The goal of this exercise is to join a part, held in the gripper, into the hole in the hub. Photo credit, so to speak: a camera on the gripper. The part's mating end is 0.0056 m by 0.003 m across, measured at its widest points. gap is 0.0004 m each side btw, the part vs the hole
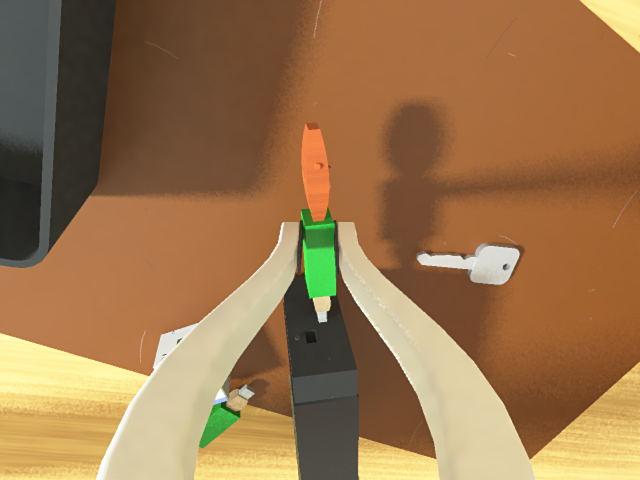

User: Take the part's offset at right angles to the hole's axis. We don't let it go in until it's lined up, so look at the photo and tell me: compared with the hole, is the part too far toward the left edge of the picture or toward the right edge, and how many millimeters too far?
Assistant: Toward the right edge, 4.6 mm

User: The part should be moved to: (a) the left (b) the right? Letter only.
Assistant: a

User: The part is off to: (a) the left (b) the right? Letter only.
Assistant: b

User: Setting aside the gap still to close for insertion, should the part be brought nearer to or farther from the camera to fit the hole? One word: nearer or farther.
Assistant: nearer

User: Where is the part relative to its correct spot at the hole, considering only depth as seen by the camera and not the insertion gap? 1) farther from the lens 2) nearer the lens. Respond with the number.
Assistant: 1

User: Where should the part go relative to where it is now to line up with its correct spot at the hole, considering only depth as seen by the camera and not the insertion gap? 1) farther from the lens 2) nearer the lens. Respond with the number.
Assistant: 2

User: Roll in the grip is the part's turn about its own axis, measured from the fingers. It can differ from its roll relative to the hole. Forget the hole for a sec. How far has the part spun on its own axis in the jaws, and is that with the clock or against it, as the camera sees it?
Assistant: 8 degrees against the clock
